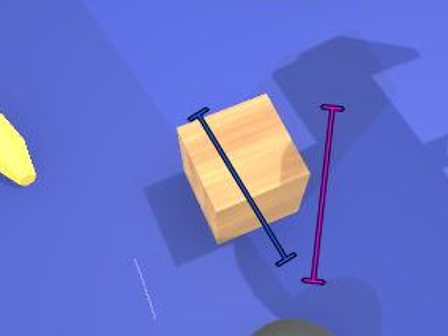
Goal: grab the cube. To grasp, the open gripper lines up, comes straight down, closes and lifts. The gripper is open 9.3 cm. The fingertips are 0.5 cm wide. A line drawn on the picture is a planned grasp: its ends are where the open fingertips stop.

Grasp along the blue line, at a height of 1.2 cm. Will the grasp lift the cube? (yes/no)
yes
